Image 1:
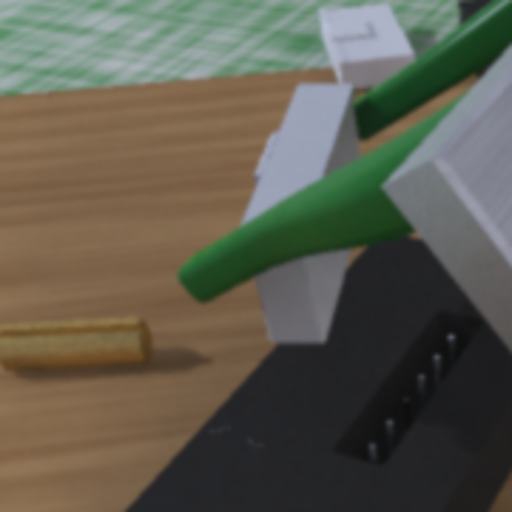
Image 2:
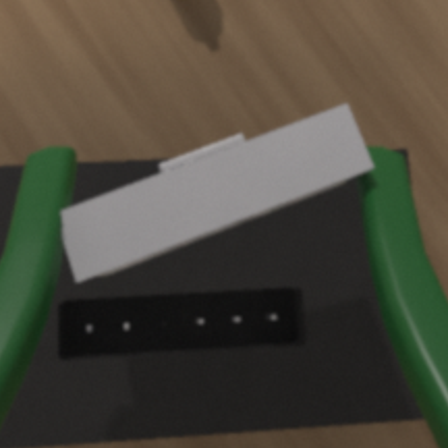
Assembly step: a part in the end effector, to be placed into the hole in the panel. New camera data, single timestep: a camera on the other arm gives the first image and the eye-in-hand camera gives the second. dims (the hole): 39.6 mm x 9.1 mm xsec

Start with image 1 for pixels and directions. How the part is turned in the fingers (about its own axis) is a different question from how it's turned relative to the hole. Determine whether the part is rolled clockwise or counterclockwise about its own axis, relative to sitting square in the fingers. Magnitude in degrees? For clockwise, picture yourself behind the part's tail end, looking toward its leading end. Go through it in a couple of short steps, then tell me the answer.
Across its leading end, its midline runs from (296, 262) to (347, 263)
Square in the fingers, that would run from (299, 257) to (344, 269)
So it's rolled about 20° counterclockwise
So: 20 degrees counterclockwise
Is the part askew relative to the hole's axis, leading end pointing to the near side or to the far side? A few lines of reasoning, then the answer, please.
If it were straight, the part would be seen about 58° from end-on
It's seen about 53° from end-on
Its tail end leans 58 - 53 = 5° to the near side, so its leading end points to the far side
So: far side
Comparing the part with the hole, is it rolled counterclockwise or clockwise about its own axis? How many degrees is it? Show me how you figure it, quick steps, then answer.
Across its leading end, its midline runs from (296, 262) to (347, 263)
Matched to the hole, that would run from (299, 257) to (345, 268)
So it's rolled about 17° counterclockwise
So: 17 degrees counterclockwise
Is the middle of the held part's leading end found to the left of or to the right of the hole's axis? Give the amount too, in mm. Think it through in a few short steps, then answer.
Leading end at (322, 263), hole at (413, 381)
Gap along the axis ≈ 15.9 mm
Pushed straight in, it lands at (333, 341)
Its miss has a component of 74.0 px left
Scale that way ≈ 6.01 px/mm
Offset = 74.0 / 6.01 = 12.3 mm
So: 12.3 mm left
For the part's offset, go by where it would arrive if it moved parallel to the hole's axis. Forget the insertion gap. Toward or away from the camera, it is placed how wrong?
Too far away from the camera
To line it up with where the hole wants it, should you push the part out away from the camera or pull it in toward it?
Pull in
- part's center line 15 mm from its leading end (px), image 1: (306, 185)
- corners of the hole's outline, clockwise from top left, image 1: (438, 309), (485, 320), (383, 466), (330, 451)
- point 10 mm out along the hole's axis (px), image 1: (408, 332)
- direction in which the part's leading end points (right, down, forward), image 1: [0.03, 0.70, 0.71]
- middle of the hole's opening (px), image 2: (182, 323)
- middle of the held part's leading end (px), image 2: (216, 201)
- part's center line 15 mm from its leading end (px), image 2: (215, 193)
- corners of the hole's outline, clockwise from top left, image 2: (58, 300), (302, 286), (306, 345), (57, 361)
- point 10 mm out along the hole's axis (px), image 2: (186, 325)
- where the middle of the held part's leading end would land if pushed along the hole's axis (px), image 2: (208, 209)
